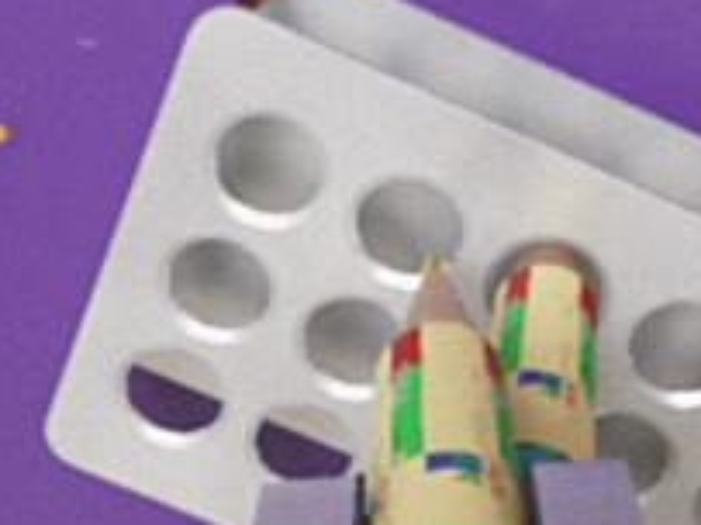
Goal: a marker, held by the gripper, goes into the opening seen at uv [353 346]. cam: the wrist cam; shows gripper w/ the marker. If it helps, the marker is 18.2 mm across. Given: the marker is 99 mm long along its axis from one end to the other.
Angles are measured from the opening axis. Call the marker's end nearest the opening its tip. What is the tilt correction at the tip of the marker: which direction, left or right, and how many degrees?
Right, 7.2°
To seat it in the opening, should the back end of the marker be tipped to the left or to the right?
left
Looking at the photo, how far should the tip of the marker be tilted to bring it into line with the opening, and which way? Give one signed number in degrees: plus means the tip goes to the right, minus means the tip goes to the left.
7.2°
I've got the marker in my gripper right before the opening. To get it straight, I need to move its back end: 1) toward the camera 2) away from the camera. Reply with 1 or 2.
2
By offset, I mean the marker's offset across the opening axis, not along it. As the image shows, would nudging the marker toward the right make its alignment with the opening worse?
Yes
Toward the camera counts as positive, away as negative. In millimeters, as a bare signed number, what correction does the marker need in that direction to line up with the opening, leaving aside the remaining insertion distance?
-28.7
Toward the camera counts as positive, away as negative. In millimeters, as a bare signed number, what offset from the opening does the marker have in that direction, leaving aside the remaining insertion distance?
28.7
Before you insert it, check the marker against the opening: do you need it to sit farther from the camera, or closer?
Farther
